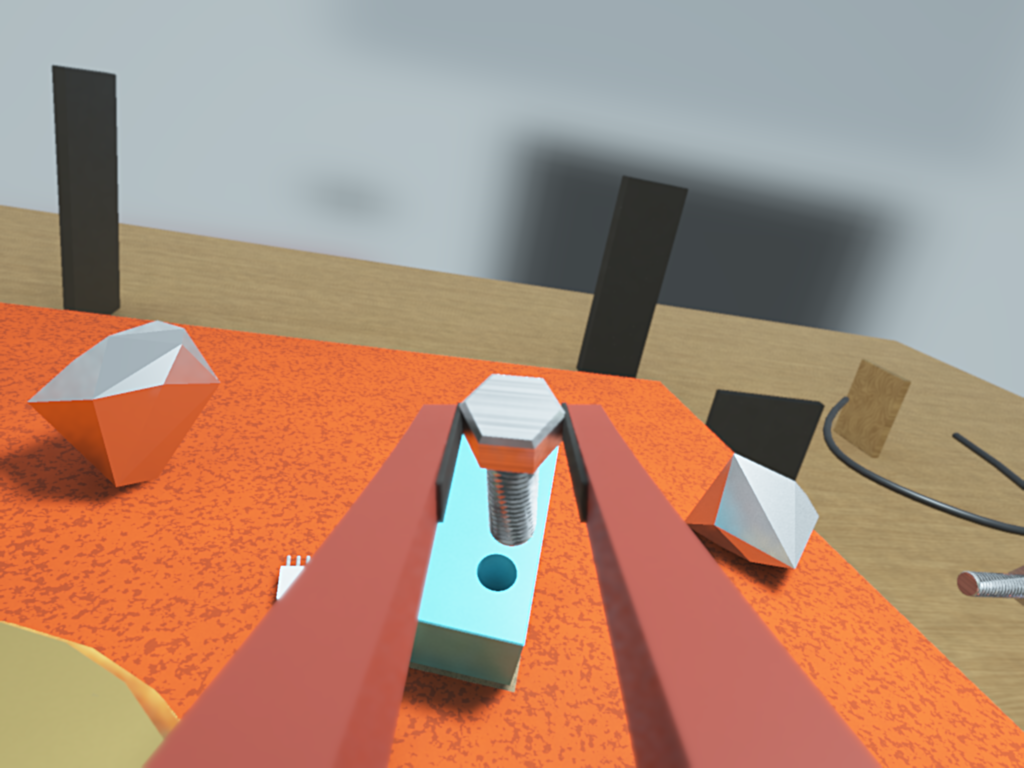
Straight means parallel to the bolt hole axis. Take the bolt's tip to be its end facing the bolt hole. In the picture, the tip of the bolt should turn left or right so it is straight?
left
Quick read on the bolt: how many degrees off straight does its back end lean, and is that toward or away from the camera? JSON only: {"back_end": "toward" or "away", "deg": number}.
{"back_end": "toward", "deg": 1.6}
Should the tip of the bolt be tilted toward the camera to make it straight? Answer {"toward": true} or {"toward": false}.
{"toward": true}
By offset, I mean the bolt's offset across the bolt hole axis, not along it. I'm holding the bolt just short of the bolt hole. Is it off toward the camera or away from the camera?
It's off toward the camera.
